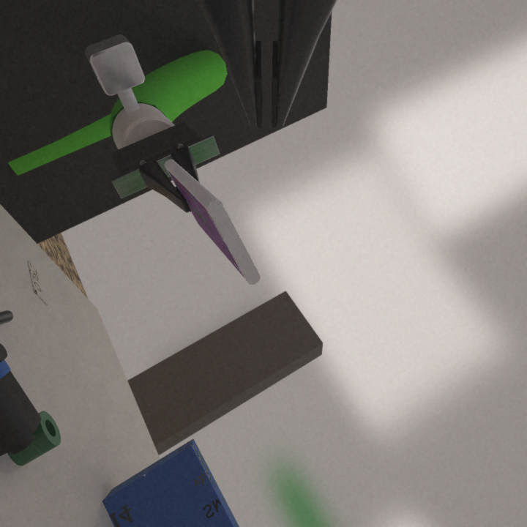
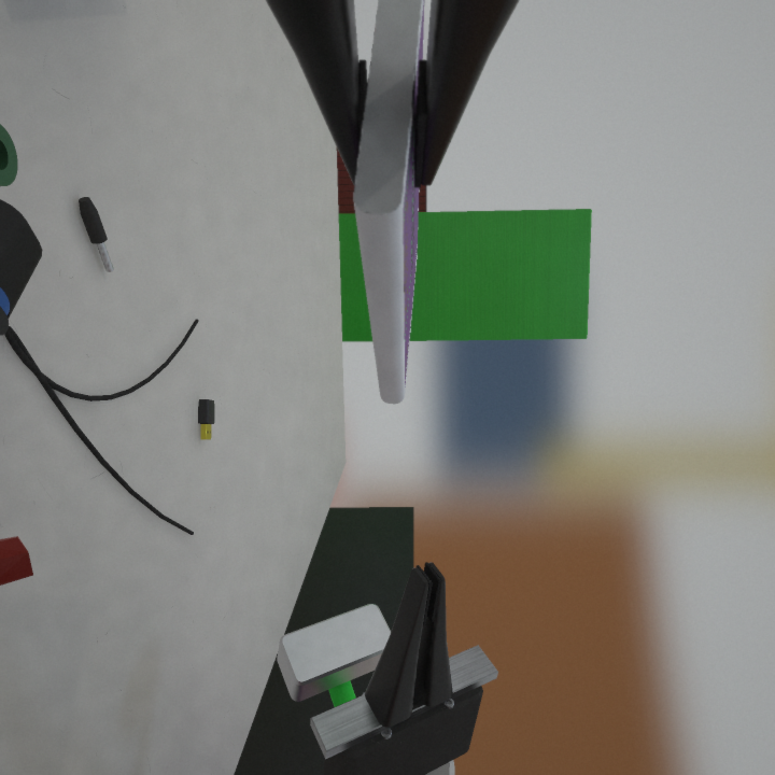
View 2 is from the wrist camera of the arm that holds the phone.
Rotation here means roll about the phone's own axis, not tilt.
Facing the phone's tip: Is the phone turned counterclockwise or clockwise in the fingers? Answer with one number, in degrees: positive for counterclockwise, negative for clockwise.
5
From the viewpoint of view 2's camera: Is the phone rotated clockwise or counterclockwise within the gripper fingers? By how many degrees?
Clockwise, 5°
